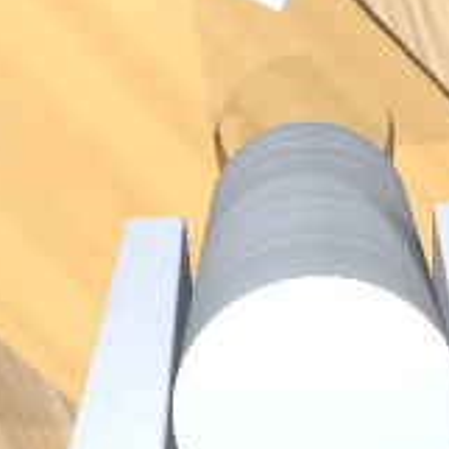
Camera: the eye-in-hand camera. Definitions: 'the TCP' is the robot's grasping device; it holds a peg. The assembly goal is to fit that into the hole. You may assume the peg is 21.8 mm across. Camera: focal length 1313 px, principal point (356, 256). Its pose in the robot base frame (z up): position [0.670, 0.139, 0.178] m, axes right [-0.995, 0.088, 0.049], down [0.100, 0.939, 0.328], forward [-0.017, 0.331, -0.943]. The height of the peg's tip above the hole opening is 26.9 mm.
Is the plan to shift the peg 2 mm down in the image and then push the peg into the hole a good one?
No. That move goes the wrong way. Shift the peg 2 mm up in the image. Then slide it straight in.

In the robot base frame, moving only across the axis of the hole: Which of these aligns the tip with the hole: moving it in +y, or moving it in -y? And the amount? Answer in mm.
-y, 2 mm

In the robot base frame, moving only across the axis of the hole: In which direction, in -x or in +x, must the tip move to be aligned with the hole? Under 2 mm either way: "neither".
neither

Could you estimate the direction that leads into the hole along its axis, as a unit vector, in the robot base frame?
[0.00, 0.00, -1.00]

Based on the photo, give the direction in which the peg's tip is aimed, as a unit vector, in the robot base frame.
[0.00, 0.00, -1.00]

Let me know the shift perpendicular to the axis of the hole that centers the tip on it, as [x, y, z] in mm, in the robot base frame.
[0.0, -1.6, 0.0]

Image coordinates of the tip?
(309, 218)

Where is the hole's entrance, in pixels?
(305, 143)

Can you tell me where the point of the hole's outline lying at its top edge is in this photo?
(304, 54)

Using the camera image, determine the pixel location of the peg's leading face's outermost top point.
(308, 120)

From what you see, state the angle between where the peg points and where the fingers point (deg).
16.8°

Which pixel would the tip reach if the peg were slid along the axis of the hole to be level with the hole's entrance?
(306, 155)
